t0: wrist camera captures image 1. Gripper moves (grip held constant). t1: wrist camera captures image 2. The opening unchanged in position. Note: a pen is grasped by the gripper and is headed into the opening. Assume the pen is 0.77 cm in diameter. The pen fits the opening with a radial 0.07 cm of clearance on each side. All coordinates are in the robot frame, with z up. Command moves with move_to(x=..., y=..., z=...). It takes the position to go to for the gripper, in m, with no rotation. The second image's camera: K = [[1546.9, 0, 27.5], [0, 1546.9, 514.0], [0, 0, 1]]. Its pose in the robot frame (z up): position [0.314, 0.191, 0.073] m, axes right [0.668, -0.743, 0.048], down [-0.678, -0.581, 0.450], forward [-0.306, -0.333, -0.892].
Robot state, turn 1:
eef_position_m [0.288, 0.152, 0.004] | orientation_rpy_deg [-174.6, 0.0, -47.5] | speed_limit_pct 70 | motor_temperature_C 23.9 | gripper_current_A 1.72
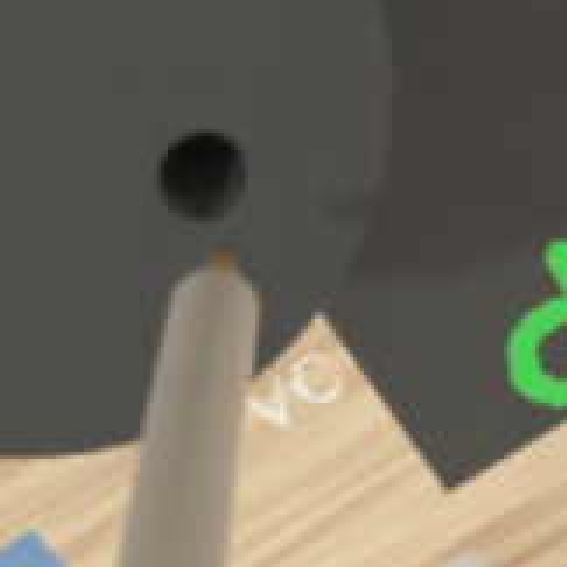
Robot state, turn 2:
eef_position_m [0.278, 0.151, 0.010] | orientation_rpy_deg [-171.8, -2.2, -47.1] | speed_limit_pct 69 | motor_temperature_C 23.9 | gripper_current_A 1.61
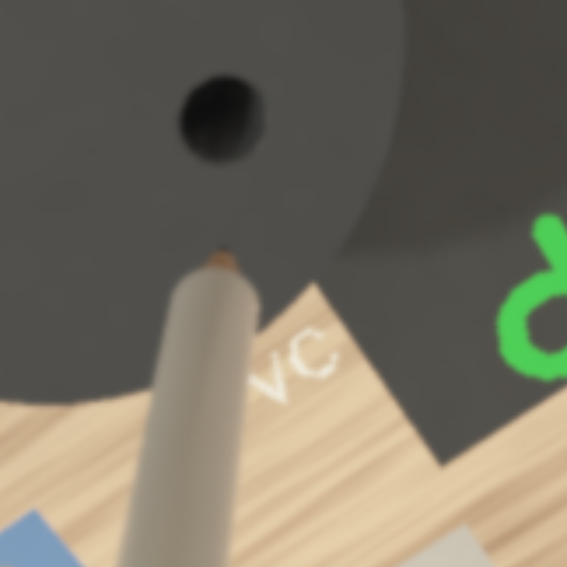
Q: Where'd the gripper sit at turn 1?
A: [0.288, 0.152, 0.004]
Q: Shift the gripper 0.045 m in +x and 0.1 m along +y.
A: move_to(x=0.323, y=0.251, z=0.010)
